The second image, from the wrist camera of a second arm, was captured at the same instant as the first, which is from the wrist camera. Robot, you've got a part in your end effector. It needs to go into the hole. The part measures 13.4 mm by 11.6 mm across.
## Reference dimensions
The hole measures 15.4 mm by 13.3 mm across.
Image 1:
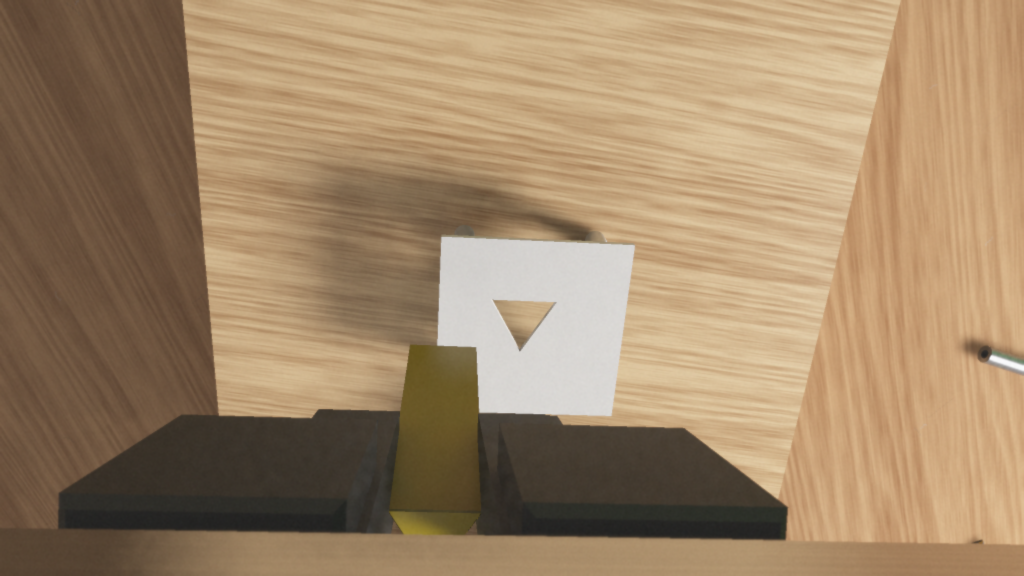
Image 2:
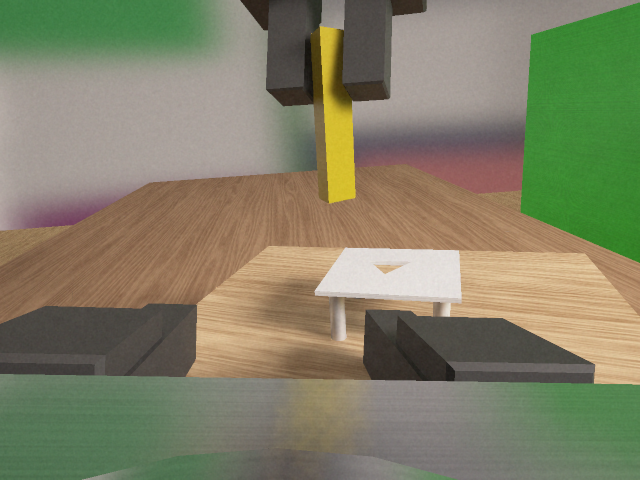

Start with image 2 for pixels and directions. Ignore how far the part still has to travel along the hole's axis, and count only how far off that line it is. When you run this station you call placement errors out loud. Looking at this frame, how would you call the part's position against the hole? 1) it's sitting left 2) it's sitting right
1

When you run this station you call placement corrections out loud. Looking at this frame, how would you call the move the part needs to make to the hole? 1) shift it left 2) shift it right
2

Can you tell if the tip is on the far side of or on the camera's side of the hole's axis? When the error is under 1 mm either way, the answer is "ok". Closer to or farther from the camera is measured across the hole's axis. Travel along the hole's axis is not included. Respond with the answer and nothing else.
far side

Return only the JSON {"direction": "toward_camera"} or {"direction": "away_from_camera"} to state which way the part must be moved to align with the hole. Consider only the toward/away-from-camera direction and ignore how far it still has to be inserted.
{"direction": "toward_camera"}

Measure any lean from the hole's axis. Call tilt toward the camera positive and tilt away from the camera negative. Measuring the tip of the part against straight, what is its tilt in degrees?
+2°

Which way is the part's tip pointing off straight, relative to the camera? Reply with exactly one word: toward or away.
toward
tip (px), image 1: [442, 362]
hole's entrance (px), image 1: [522, 318]
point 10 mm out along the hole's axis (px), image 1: [526, 337]
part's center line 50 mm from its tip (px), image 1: [435, 512]
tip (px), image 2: [334, 200]
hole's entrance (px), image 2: [388, 265]
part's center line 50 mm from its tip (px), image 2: [326, 46]
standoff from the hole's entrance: 23.3 mm
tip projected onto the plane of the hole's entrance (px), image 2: [337, 263]
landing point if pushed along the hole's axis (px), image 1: [444, 314]
